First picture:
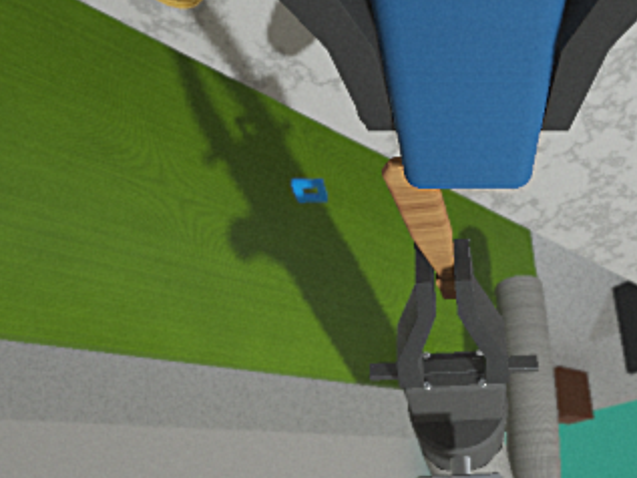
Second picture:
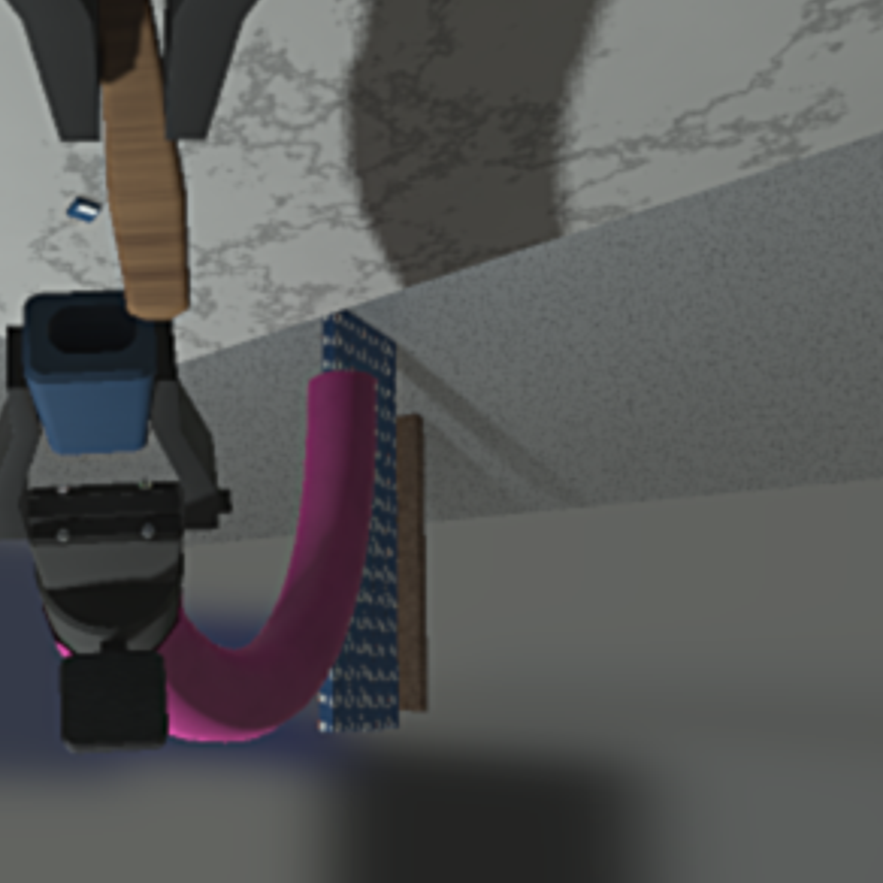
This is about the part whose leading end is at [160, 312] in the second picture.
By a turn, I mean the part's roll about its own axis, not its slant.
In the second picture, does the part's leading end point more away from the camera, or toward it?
away
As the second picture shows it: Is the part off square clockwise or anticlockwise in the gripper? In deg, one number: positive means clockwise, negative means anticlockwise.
0
